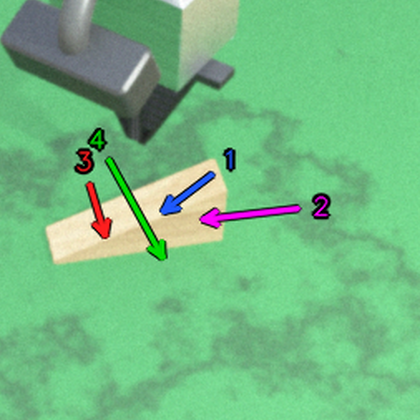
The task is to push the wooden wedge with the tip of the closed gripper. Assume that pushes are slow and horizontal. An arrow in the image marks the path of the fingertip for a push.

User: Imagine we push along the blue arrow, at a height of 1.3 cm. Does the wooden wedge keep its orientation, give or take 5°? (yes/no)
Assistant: no
